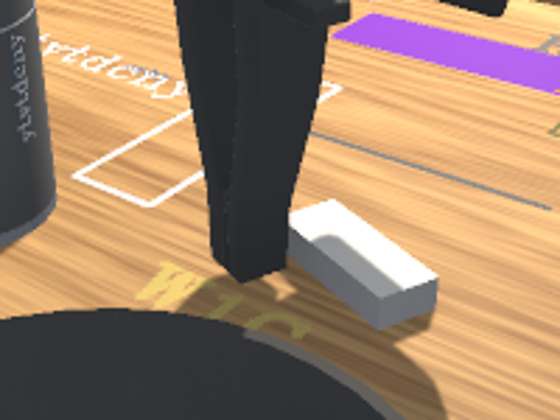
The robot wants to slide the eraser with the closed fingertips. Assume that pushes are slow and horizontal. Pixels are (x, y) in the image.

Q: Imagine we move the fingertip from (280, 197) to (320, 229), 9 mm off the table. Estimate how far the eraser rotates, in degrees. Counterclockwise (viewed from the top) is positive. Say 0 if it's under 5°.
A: 0
